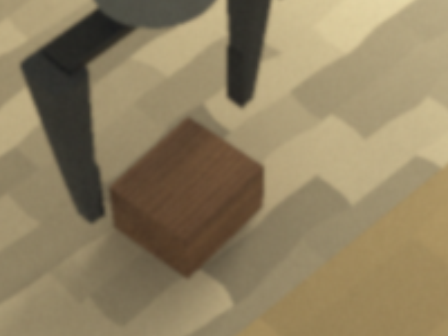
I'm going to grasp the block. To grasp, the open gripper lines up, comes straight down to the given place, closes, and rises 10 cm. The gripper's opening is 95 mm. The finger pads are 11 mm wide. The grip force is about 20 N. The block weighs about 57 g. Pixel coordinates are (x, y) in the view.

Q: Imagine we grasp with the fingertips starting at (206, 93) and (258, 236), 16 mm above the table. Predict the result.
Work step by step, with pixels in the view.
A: Way in: clear.
The fingers overlap it by 17 mm from their tips.
They meet a corner or a slope.
That's too steep for friction to hold.
Answer: It slips out as the fingers close.
